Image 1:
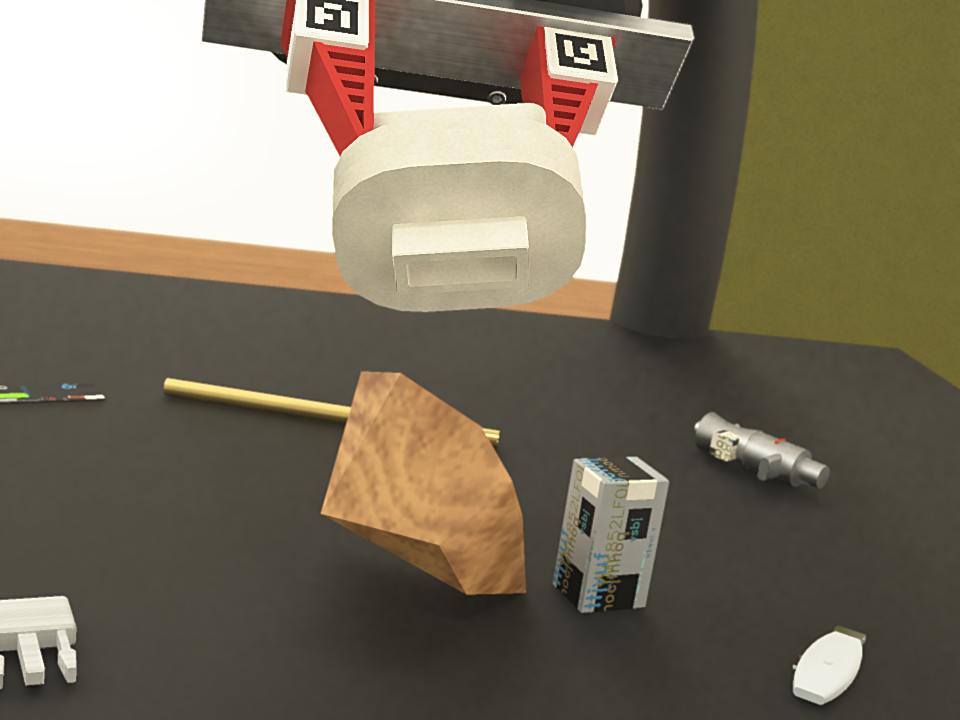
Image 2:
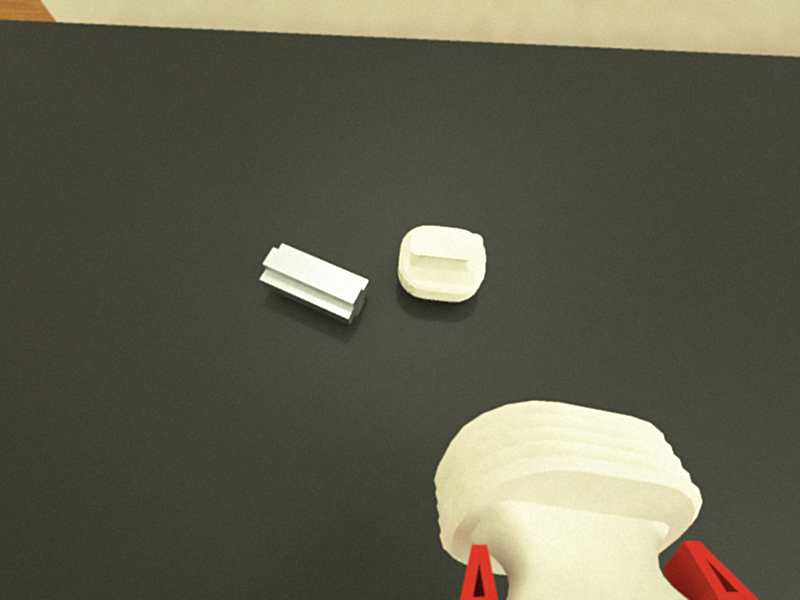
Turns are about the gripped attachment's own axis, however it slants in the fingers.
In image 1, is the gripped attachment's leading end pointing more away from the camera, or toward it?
Toward
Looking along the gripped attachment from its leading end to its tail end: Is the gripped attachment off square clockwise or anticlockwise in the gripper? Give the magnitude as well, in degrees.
Anticlockwise, 15°
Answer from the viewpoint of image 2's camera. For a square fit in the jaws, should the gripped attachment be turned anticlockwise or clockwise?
Anticlockwise
